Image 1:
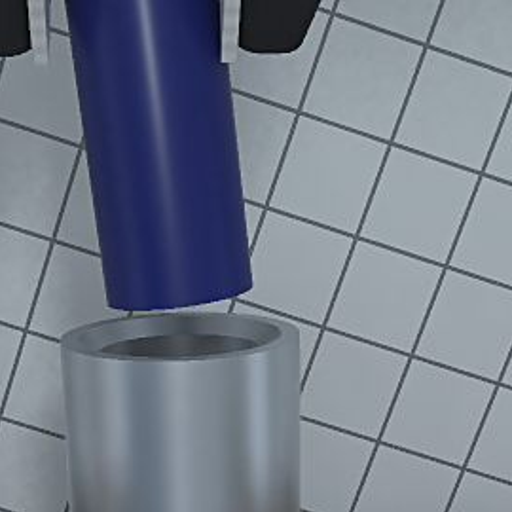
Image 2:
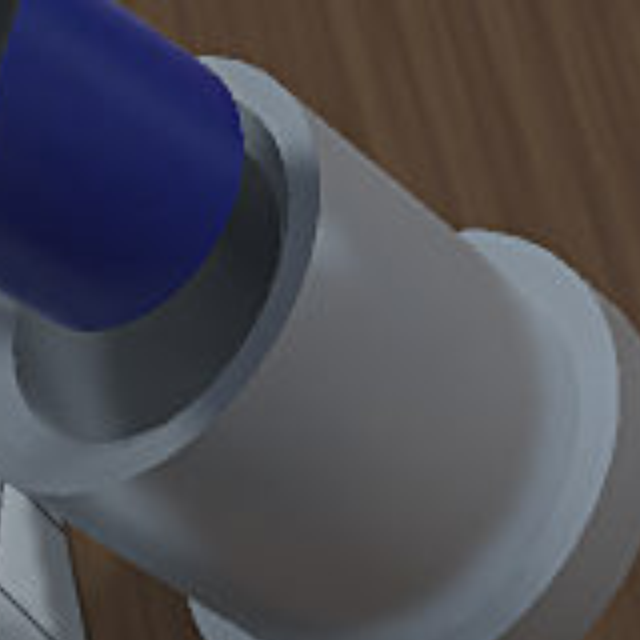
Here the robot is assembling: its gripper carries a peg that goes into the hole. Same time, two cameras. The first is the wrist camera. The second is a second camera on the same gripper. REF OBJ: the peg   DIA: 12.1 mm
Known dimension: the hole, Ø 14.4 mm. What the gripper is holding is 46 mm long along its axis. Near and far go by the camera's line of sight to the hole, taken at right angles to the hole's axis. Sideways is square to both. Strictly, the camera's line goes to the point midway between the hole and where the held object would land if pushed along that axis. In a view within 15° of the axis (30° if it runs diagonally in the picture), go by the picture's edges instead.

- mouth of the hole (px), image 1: (179, 334)
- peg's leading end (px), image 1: (180, 294)
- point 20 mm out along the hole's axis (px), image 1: (172, 90)
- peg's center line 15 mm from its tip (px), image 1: (156, 106)
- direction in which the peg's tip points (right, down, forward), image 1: [0.13, 0.94, 0.31]
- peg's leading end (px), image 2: (123, 193)
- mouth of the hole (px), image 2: (122, 275)
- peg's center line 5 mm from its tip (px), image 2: (51, 147)
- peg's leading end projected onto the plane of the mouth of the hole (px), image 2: (179, 235)
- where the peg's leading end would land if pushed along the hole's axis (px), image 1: (181, 342)
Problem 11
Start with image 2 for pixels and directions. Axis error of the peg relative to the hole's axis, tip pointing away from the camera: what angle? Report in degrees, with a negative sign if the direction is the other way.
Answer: 5
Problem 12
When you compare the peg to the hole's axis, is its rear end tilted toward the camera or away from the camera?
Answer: toward
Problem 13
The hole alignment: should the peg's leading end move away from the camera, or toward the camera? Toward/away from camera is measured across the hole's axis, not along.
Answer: away
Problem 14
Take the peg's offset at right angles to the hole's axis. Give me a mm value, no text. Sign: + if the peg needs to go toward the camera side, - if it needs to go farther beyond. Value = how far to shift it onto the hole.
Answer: -1.5
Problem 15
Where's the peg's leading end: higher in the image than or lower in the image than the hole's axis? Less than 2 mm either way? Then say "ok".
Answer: higher
